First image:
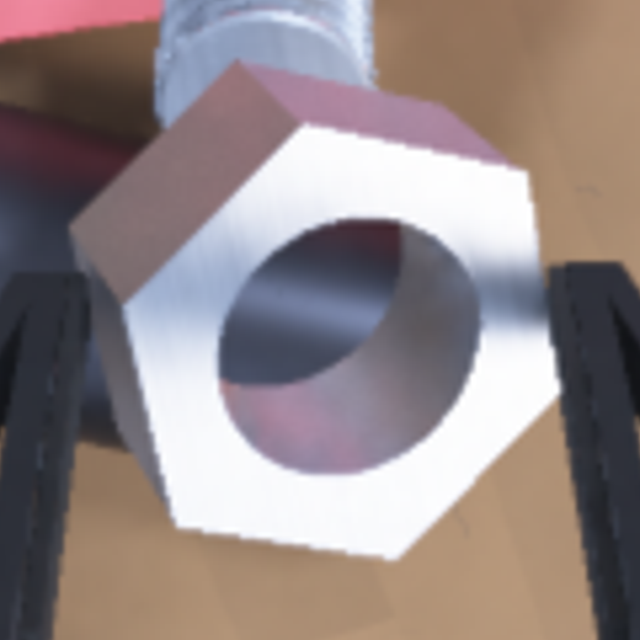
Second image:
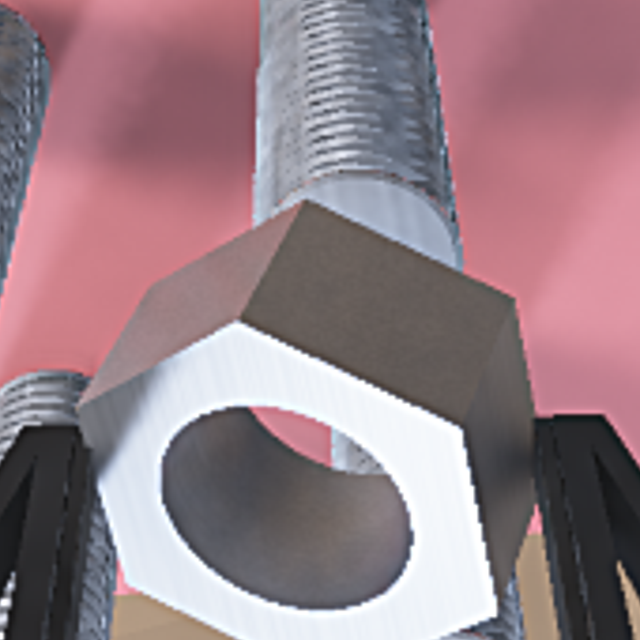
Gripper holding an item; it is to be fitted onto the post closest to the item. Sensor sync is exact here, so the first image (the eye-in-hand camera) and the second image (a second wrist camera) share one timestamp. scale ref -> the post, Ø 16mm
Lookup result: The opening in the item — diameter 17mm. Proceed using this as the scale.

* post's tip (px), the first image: (265, 108)
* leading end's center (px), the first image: (280, 265)
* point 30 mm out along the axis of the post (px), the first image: (261, 365)
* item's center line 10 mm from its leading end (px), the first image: (331, 325)
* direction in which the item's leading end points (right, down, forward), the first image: [-0.33, -0.25, 0.91]
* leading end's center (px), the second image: (349, 377)
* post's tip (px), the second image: (358, 268)
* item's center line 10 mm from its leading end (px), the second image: (302, 473)
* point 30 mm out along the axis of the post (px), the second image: (370, 474)
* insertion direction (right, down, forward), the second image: [-0.01, -0.38, 0.93]
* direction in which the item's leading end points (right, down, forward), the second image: [0.31, -0.53, 0.79]
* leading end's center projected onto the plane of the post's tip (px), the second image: (343, 259)
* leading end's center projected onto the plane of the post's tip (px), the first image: (280, 117)

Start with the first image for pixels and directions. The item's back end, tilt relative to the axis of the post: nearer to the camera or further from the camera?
nearer

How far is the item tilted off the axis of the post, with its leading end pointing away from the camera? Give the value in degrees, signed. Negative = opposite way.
12

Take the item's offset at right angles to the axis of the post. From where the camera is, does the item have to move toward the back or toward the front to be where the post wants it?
front

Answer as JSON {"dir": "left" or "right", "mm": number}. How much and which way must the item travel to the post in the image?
{"dir": "left", "mm": 1.1}

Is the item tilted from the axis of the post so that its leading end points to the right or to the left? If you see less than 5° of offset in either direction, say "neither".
left

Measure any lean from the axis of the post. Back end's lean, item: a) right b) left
a
